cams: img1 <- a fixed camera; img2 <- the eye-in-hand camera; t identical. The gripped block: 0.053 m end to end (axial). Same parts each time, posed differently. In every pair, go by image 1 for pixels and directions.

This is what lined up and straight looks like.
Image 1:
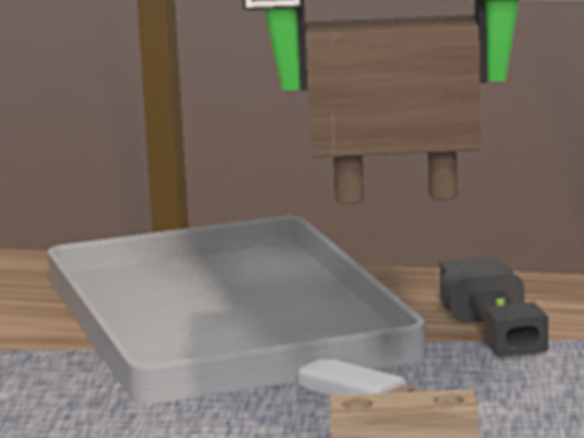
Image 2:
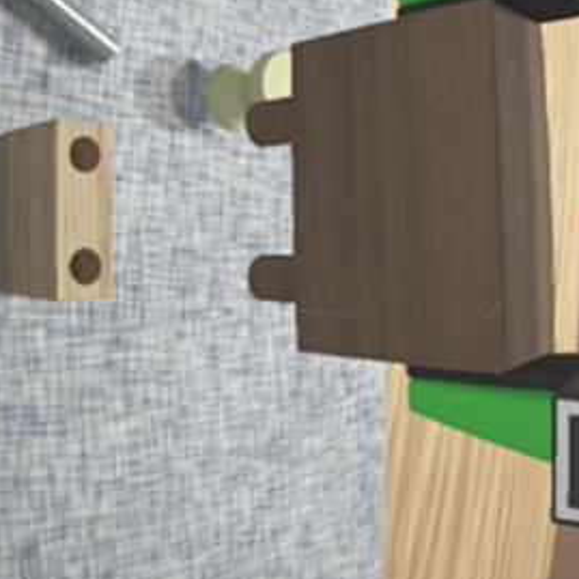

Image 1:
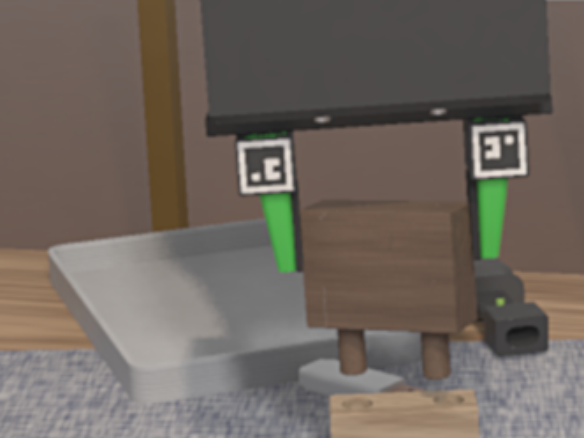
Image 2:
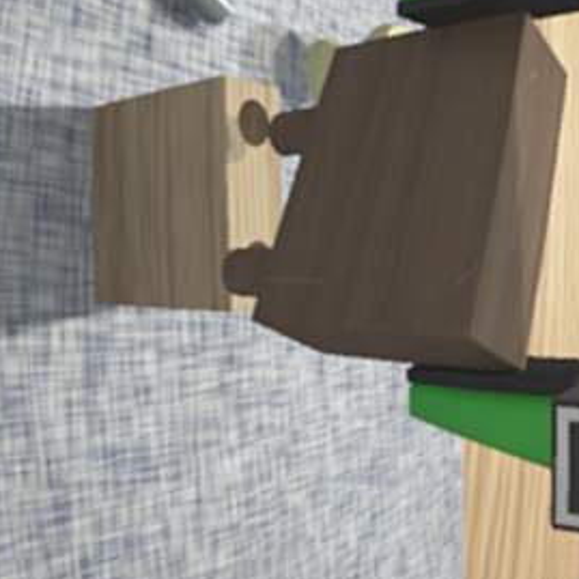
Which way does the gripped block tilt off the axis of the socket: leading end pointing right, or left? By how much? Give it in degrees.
Right, 2°
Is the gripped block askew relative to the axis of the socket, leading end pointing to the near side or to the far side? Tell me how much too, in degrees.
Near side, 6°
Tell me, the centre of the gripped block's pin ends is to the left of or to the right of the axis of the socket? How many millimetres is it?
Left, 2 mm
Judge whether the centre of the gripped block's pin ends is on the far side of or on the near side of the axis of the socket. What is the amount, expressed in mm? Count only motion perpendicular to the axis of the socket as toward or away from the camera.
Far side, 6 mm
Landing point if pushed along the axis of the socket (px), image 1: (395, 394)

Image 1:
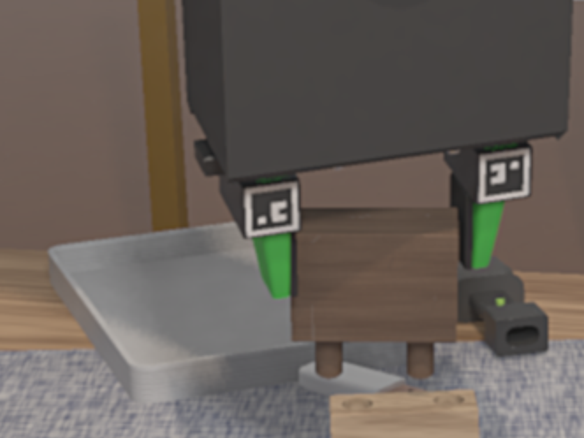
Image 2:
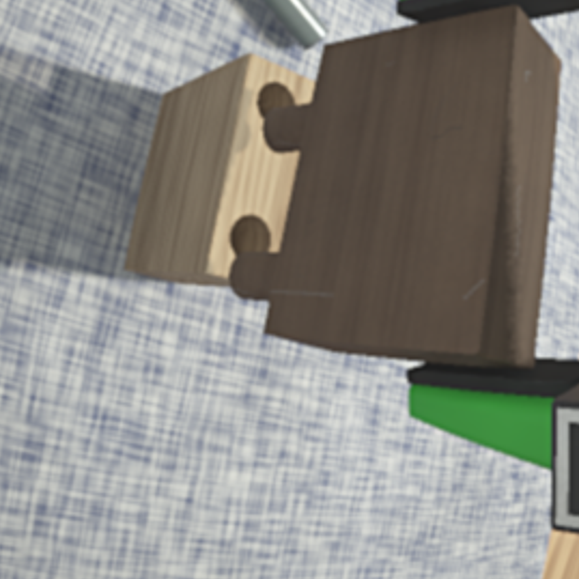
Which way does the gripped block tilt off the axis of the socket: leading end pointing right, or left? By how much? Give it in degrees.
Left, 2°
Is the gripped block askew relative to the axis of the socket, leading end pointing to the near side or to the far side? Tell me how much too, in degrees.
Far side, 12°
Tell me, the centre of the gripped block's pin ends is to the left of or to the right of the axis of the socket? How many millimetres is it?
Left, 8 mm
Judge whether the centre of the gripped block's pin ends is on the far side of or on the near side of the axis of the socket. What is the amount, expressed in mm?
Far side, 4 mm
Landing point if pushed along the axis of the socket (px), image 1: (375, 397)

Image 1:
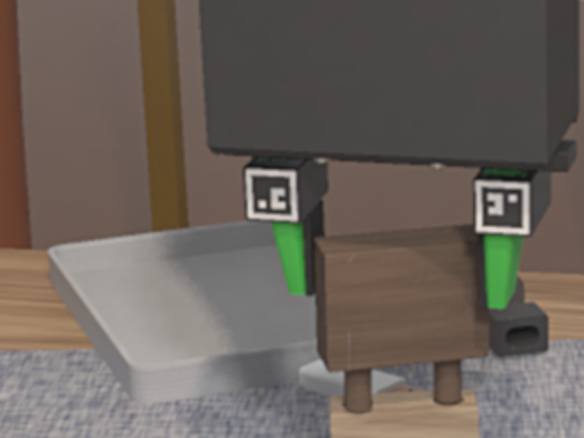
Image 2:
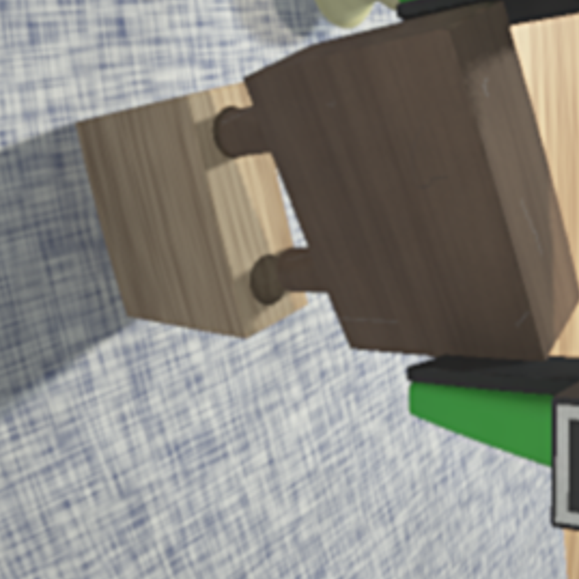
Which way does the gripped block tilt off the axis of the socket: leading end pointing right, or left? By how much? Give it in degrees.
Left, 1°
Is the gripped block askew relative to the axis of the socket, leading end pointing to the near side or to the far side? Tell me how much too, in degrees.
Far side, 2°
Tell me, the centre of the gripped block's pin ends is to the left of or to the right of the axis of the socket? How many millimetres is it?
0 mm
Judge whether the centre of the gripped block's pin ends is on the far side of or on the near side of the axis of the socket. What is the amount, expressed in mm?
Near side, 3 mm
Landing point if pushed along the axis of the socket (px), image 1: (403, 405)
